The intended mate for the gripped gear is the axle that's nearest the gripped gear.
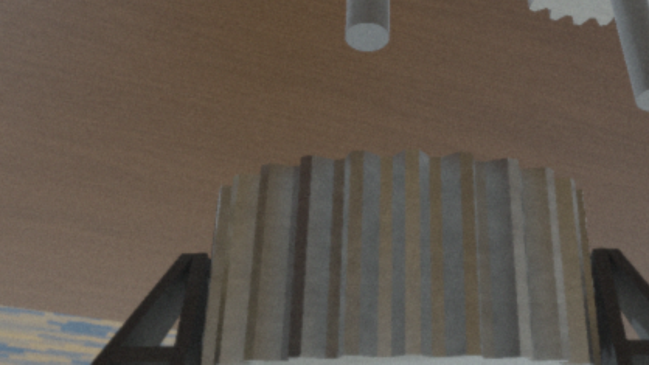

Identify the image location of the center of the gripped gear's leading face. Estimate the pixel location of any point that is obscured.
[400, 203]
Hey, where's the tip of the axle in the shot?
[367, 37]
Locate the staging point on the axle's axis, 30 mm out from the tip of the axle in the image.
[361, 208]
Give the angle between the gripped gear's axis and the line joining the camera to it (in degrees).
76
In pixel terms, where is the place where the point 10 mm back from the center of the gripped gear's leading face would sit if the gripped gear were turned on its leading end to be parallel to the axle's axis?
[401, 275]
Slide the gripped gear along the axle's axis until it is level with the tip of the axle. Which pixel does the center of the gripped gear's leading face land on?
[400, 41]
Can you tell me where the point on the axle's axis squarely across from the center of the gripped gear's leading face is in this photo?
[362, 200]
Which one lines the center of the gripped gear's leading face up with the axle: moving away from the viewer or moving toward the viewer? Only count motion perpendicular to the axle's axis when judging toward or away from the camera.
Toward
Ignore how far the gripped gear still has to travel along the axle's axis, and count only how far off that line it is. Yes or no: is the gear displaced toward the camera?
No
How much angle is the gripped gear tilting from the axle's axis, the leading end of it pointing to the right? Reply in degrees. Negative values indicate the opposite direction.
0
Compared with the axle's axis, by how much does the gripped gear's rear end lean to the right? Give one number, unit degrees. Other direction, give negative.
0
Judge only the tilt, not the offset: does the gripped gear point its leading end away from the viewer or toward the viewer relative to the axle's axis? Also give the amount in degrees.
15° toward
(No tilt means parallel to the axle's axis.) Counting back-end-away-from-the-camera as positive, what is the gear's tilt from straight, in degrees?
15 degrees
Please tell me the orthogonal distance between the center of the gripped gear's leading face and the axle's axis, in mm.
5.4
